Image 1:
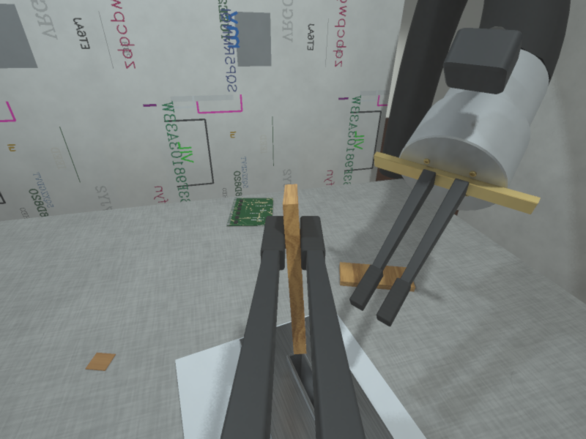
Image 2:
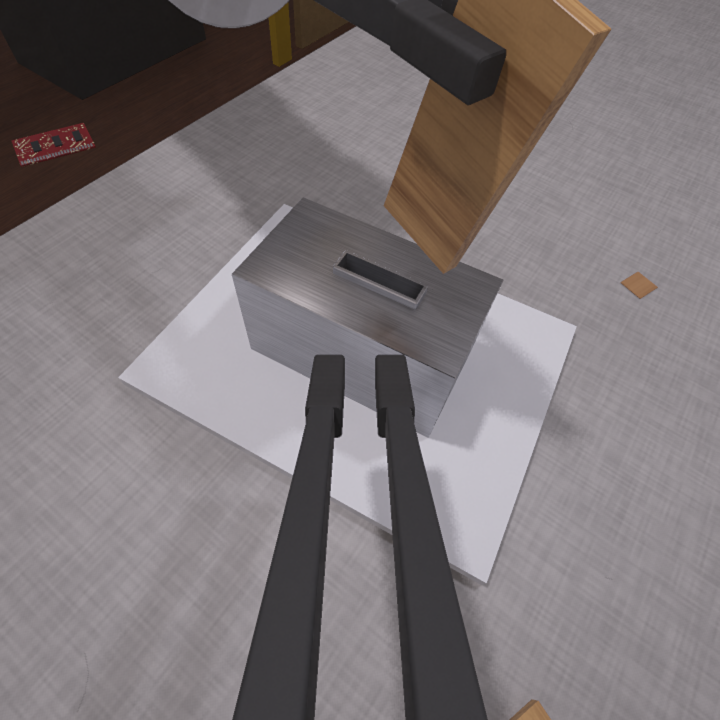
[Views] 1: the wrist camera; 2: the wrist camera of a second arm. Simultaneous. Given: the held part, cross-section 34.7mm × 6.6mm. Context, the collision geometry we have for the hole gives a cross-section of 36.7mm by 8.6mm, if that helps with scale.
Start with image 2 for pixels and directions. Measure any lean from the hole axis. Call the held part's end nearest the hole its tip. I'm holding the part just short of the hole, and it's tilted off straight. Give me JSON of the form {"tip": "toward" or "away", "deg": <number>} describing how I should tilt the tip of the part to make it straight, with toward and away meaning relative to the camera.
{"tip": "toward", "deg": 3.8}

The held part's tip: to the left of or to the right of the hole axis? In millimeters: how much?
12.3 mm right

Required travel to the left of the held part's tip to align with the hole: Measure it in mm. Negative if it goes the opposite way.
+12.3

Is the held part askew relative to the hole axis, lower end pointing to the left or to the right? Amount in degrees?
10.4° left

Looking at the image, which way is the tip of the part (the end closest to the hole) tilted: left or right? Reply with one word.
left

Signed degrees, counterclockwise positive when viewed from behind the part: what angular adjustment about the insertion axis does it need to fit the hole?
+23.4

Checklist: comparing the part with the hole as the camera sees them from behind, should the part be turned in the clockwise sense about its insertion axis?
No

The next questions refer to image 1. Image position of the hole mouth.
(308, 379)

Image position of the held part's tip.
(299, 331)

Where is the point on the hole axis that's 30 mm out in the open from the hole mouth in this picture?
(310, 346)

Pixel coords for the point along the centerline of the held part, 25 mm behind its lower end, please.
(297, 293)

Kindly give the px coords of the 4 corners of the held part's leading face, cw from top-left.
(293, 312), (304, 311), (306, 353), (293, 354)

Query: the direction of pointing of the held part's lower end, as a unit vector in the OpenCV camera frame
[0.06, 0.94, 0.35]

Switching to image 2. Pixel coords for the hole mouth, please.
(380, 275)

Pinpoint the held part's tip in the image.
(419, 236)

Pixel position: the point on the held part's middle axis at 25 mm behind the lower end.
(444, 184)

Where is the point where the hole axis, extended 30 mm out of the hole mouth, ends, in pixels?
(387, 219)

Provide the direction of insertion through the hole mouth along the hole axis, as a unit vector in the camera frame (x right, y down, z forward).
[-0.05, 0.53, 0.85]

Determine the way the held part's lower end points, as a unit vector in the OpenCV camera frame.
[-0.22, 0.43, 0.87]

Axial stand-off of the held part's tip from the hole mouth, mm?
27.9 mm

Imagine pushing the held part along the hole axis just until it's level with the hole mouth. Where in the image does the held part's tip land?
(408, 286)

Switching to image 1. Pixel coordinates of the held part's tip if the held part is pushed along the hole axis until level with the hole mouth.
(298, 361)

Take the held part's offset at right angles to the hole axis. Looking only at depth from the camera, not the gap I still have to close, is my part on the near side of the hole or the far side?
It's on the far side.

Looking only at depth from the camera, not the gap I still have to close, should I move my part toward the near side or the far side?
Toward the near side.
